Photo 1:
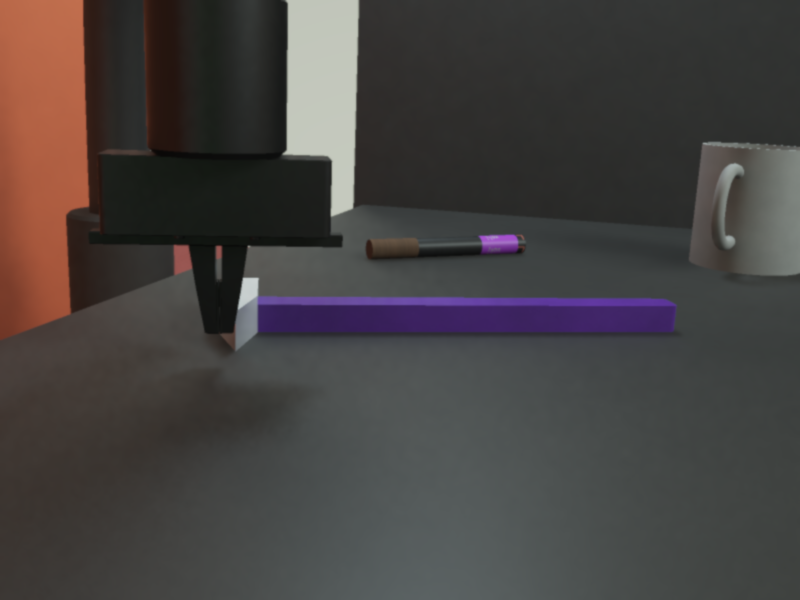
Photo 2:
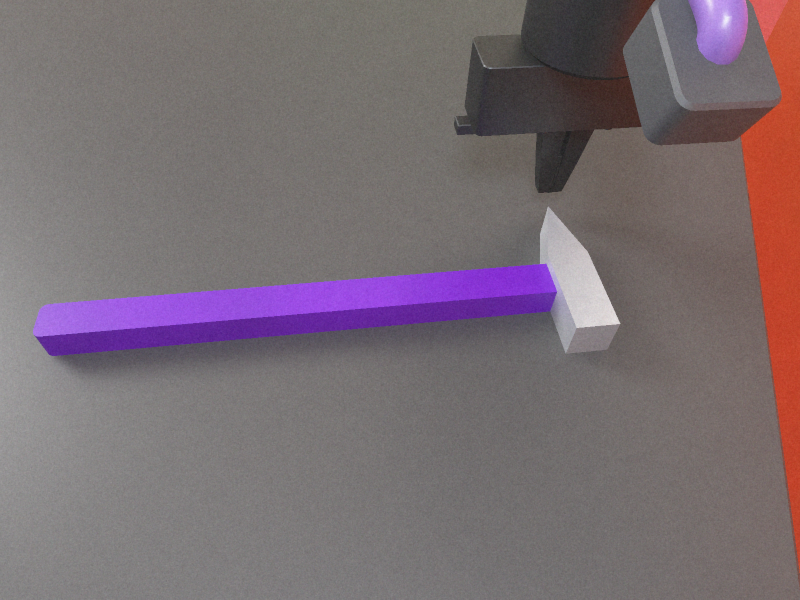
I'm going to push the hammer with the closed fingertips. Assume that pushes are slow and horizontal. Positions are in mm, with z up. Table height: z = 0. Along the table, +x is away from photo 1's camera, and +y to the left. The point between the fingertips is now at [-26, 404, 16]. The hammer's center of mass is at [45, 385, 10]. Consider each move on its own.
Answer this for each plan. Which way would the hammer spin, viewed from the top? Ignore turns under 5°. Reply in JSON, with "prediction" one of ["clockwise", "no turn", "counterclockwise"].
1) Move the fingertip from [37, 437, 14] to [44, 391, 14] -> {"prediction": "no turn"}
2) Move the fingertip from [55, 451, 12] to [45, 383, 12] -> {"prediction": "no turn"}
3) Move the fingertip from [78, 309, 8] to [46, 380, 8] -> {"prediction": "clockwise"}
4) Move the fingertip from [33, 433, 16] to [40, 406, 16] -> {"prediction": "no turn"}
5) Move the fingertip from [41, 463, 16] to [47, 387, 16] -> {"prediction": "no turn"}
